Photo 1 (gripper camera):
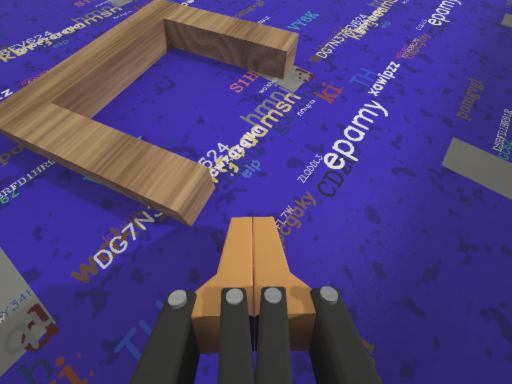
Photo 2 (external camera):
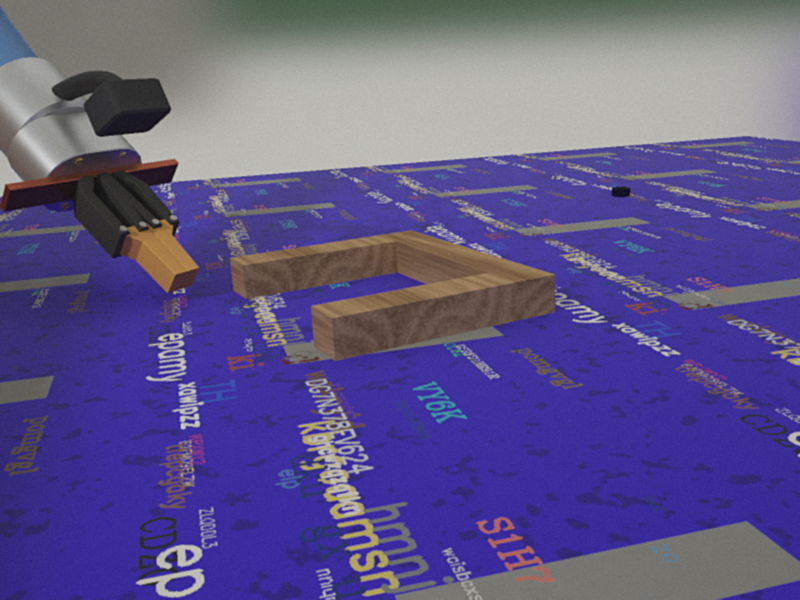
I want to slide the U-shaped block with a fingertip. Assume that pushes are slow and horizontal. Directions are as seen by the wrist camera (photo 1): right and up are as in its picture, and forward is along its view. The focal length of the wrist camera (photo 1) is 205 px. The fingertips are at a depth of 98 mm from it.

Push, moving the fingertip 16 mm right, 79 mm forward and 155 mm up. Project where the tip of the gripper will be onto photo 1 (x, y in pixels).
(272, 36)

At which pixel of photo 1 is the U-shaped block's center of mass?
(151, 78)

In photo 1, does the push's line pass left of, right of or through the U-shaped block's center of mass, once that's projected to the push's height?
Right of it

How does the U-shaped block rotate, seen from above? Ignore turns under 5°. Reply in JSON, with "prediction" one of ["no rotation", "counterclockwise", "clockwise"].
{"prediction": "counterclockwise"}

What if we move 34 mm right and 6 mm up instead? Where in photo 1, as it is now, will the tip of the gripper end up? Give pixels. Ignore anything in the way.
(323, 220)
